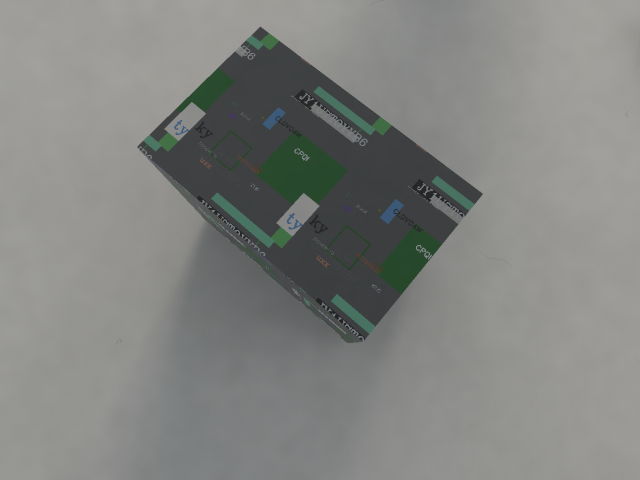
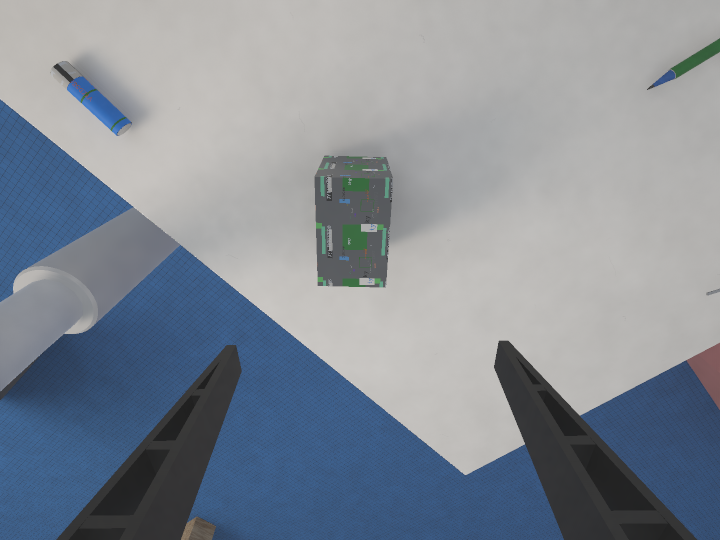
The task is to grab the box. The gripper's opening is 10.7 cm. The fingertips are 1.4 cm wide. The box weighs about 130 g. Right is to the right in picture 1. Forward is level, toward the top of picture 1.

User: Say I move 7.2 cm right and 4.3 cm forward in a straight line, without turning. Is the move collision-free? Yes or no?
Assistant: Yes
